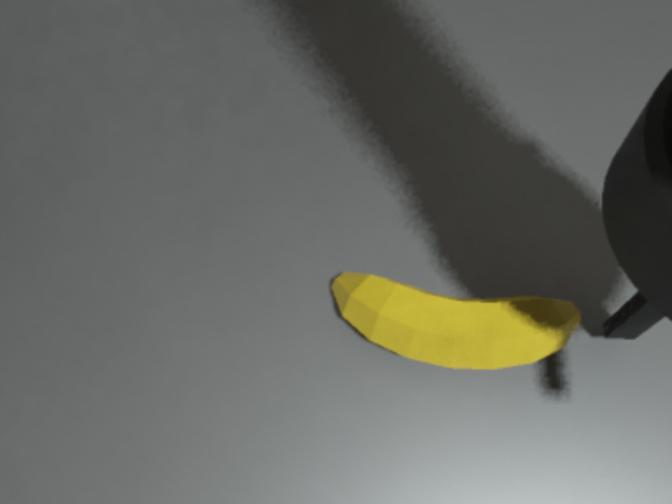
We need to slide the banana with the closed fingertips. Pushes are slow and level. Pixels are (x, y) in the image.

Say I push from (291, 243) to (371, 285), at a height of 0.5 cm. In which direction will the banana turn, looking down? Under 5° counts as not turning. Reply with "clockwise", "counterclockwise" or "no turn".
no turn
